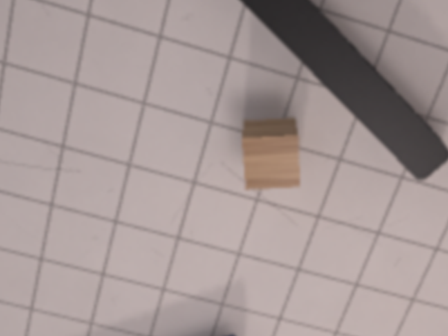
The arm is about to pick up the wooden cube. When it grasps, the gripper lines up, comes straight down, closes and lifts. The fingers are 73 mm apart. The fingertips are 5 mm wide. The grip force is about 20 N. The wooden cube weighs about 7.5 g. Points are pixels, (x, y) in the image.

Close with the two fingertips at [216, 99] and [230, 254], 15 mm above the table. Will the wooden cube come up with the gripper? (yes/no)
no
